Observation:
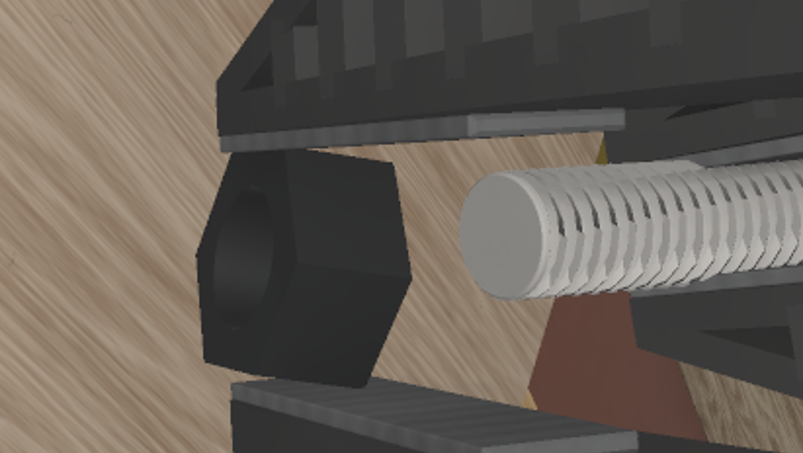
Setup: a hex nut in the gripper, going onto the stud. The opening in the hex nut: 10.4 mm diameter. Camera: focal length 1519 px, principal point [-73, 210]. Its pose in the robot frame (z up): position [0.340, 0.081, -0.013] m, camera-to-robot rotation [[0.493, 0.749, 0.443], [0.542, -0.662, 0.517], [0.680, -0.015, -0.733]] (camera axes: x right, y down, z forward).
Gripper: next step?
Tilt the hex nut's rear end 12° toward the bottom of the picture and 7° to the near side, pivoting on its leading end. Shift the hex nut 1.9 mm toward the top of the picture and 1.9 mm to the near side. Then guide it straight on.

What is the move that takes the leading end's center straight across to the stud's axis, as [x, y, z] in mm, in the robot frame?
[-2.1, 0.7, 1.6]

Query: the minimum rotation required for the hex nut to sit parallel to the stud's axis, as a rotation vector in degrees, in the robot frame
[-9, 2, 10]

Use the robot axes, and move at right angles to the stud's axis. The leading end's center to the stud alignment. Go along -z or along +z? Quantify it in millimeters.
+z, 1.6 mm

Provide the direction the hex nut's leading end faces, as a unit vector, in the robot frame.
[0.67, 0.53, 0.52]
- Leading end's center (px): [351, 273]
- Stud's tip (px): [498, 236]
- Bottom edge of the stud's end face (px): [505, 300]
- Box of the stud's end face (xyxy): [456, 172, 544, 300]
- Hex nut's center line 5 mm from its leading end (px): [287, 264]
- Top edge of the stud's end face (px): [492, 172]
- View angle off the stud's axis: 50°

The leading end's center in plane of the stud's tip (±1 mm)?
No
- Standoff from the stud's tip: 11.8 mm
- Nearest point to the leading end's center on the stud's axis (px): [364, 246]
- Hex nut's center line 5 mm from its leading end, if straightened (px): [291, 278]
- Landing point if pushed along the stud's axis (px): [484, 263]
